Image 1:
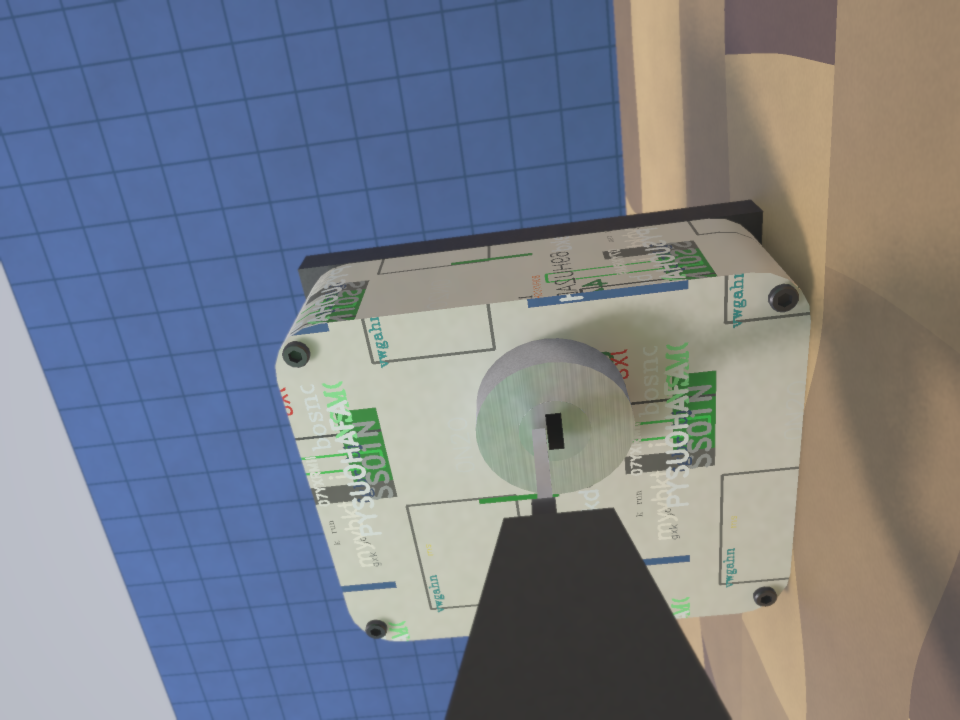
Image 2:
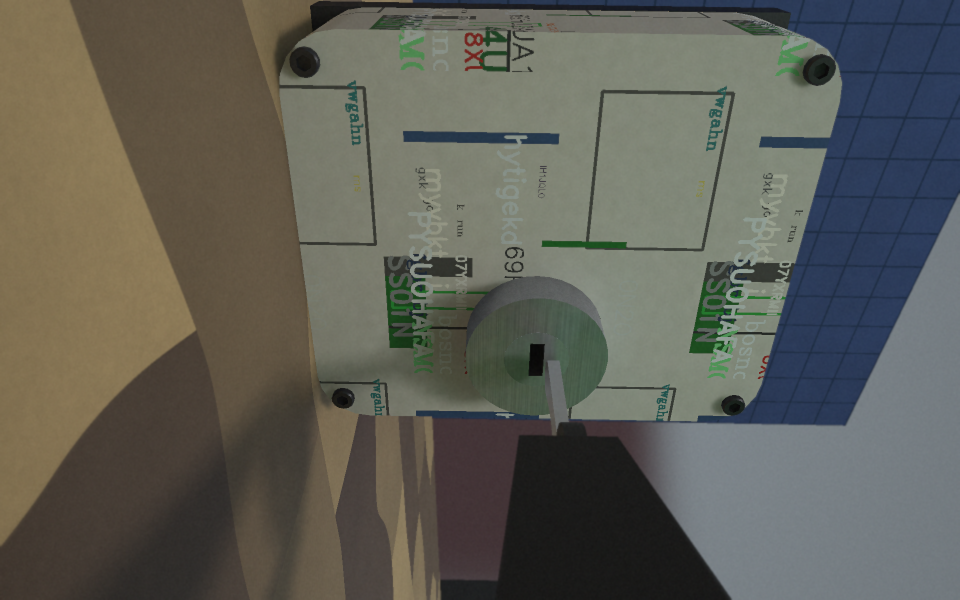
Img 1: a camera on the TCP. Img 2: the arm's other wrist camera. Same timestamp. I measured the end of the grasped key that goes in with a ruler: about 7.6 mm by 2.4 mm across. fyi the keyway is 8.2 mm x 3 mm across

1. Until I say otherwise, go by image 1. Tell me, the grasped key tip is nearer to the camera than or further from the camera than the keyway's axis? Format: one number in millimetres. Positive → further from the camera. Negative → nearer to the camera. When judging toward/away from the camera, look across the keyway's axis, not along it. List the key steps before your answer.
Image 1: tip at [539, 436], keyway at [555, 431]
Image 2: tip at [551, 367], keyway at [536, 360]
Let g be the gap along the axis, d the offset away from image 1's camera, and s the offset to the right in image 1
s ≈ -2.9 mm
In image 1 it looks 0.5 mm out along the axis: 0.57 g + 0.82 d + 0.02 s = 0.5
In image 2 it looks 1.8 mm out along the axis: 0.58 g - 0.81 d - 0.12 s = 1.8
Solving: g = 1.8 mm, d = -0.5 mm
Final answer: -0.5

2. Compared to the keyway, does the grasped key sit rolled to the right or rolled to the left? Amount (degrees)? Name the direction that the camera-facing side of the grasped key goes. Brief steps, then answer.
Across its tip, its midline runs from [533, 436] to [545, 435]
Matched to the keyway, that would run from [533, 436] to [545, 435]
So it's rolled about 0°
Final answer: 0°

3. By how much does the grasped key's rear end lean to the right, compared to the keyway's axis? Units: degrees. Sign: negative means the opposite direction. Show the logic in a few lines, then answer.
Tip at [539, 436]
20 mm back along its center line: [546, 507]
If it were straight, that would be at [545, 506]
The difference has a component of 0.2 px to the right
At about 6.19 px/mm, that's 0.2 / 6.19 = 0.0 mm
Its rear end leans asin(0.0 / 20) = 0° that way
Final answer: 0

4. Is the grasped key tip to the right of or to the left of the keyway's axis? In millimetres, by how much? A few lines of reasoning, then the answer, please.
Tip at [539, 436], keyway at [555, 431]
Gap along the axis ≈ 1.7 mm
Pushed straight in, it lands at [539, 430]
Its miss has a component of 15.8 px to the left
Scale that way ≈ 5.36 px/mm
Offset = 15.8 / 5.36 = 2.9 mm
Final answer: Left, 2.9 mm

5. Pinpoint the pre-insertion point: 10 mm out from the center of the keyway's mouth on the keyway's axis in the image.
[558, 463]

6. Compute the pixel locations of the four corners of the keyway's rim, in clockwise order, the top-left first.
[544, 414], [561, 412], [564, 448], [549, 450]

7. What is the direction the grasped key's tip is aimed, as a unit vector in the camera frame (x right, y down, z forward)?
[0.01, -0.49, 0.87]

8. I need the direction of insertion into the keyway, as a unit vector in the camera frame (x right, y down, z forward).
[0.02, -0.48, 0.88]

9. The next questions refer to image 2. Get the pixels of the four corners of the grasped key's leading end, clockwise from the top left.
[545, 362], [557, 362], [556, 371], [544, 371]

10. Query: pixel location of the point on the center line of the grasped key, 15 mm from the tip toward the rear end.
[557, 413]

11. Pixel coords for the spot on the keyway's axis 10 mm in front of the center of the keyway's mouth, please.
[539, 389]

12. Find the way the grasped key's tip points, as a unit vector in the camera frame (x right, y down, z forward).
[0.01, -0.49, 0.87]

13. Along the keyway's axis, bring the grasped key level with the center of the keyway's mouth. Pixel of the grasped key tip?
[550, 362]
